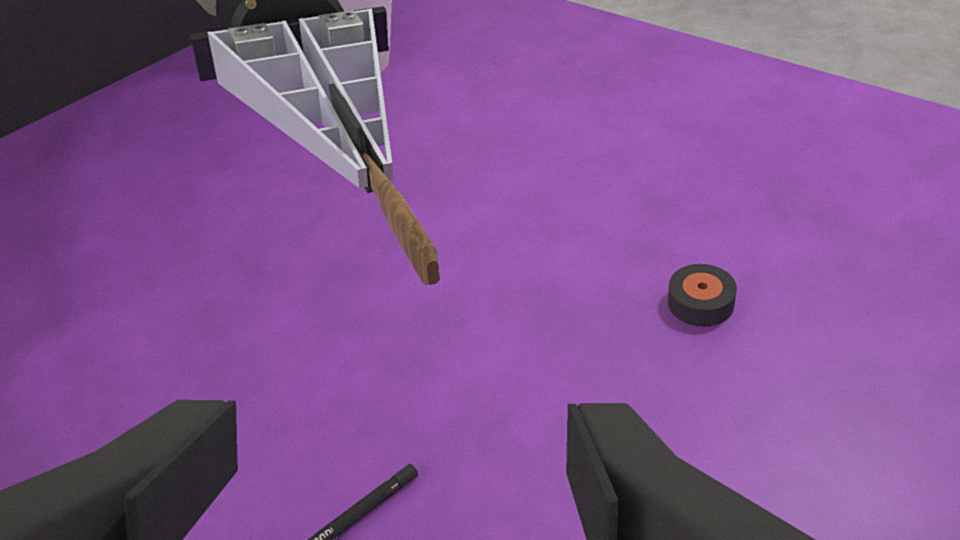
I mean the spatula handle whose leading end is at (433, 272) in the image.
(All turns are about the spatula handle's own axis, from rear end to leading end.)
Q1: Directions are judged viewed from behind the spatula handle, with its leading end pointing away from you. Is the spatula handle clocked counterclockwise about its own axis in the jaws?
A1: no

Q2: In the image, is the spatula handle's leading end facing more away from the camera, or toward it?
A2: toward

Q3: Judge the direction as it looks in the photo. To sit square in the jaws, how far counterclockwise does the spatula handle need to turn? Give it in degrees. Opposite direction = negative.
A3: -4
